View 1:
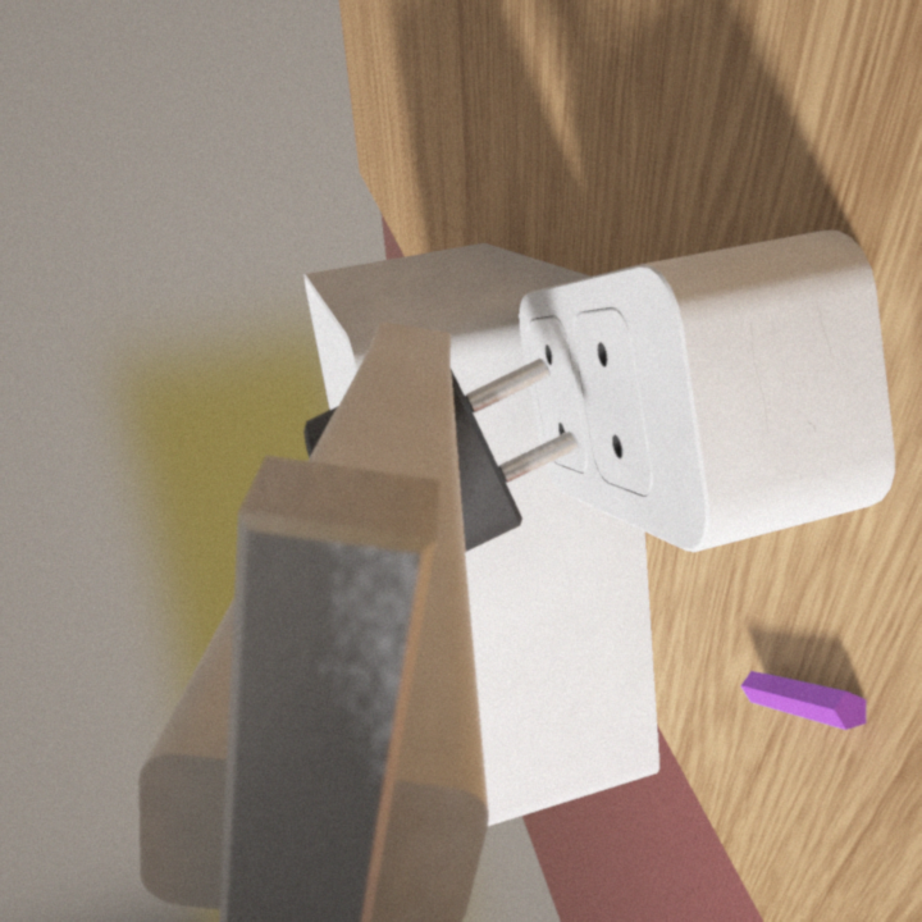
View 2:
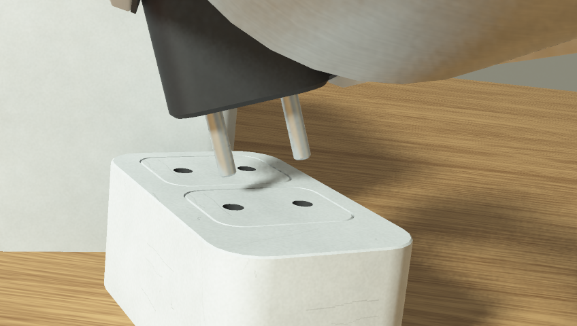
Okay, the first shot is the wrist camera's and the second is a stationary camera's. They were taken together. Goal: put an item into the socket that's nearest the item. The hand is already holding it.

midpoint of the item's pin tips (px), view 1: (561, 403)
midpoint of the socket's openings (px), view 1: (610, 401)
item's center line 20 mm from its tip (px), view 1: (474, 446)
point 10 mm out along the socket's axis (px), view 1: (563, 411)
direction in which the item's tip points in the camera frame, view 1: [0.90, -0.44, -0.02]
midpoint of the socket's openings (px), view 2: (268, 205)
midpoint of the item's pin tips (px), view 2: (265, 166)
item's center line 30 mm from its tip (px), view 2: (238, 48)
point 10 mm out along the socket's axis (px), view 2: (272, 166)
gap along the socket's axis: 8.3 mm
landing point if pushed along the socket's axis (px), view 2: (262, 199)
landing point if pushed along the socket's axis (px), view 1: (599, 395)

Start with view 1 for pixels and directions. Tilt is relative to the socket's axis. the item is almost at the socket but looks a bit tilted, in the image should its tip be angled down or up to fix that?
its tip should be angled down.

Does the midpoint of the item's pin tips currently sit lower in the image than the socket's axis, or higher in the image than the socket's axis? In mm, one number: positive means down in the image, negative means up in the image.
-1.5

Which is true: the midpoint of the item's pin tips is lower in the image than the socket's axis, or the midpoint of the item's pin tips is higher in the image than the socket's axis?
higher

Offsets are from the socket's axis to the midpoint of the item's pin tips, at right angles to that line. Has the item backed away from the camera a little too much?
Yes

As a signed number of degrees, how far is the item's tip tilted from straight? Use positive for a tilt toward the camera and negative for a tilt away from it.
+11.9°

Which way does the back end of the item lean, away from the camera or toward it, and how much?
Away from the camera, 11.9 degrees.

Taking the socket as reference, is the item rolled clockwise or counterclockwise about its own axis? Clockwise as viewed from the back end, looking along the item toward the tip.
clockwise

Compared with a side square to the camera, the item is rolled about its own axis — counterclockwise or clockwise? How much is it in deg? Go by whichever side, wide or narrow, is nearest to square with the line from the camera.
clockwise, 32.8°

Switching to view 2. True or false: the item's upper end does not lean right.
true

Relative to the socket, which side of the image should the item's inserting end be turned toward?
Left
